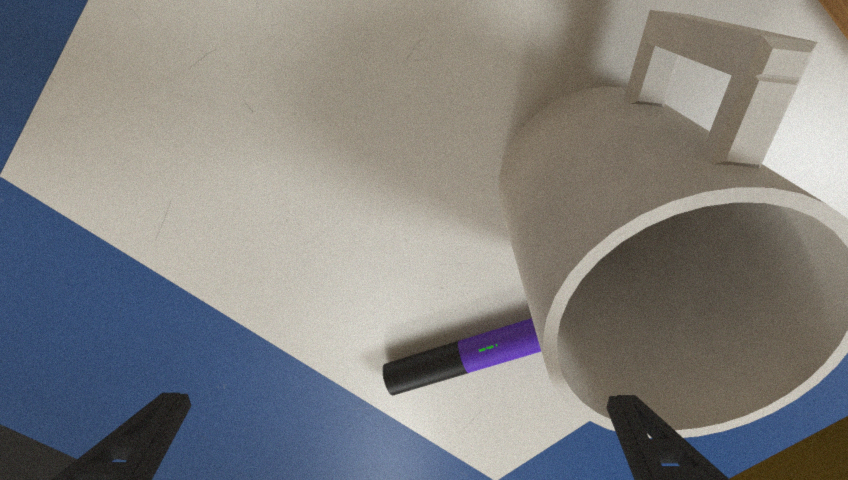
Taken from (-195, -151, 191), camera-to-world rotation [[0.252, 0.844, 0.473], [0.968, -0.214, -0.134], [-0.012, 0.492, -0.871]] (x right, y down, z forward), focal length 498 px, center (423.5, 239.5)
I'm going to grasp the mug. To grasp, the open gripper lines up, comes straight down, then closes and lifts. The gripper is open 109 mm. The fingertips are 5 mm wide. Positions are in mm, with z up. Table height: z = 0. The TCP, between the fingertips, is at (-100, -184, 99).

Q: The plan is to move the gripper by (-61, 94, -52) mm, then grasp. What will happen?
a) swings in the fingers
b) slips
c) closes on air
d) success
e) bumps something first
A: d

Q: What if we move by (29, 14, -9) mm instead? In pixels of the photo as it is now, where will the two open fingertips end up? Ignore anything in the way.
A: (291, 435) and (654, 437)
